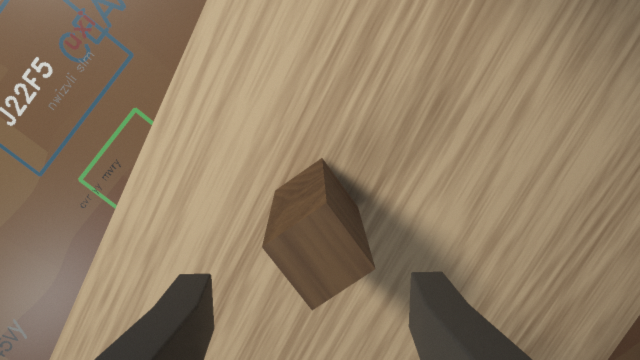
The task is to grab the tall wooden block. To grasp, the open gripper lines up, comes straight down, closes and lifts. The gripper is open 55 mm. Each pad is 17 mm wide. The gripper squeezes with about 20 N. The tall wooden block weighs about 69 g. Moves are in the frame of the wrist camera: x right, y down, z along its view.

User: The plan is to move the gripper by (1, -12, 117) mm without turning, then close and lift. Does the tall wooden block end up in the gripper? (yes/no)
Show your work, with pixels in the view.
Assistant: Open fingertips: (261, 225) and (373, 224)
Their height above the table: 56 mm
Way in: clear.
The fingers overlap it by 34 mm from their tips.
Width at the pads: 48 mm
Once gripped, the pads press on it about 10° from head-on.
Weight: about 69 g
Center of mass: (317, 223), 4 mm horizontally from the middle of where it's gripped
The pads can hold that.
Answer: yes

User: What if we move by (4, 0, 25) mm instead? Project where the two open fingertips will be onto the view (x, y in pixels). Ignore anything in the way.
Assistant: (240, 285) and (409, 283)
